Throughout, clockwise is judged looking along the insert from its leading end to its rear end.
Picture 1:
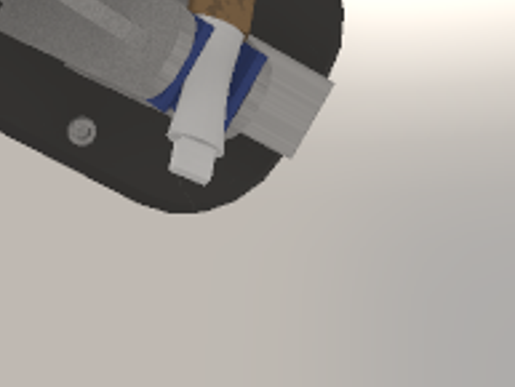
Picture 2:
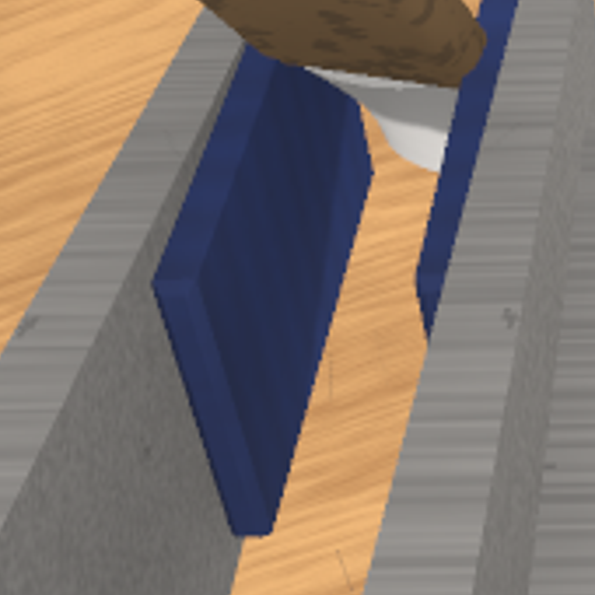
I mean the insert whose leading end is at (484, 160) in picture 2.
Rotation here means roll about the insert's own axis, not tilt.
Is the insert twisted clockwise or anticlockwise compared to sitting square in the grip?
anticlockwise
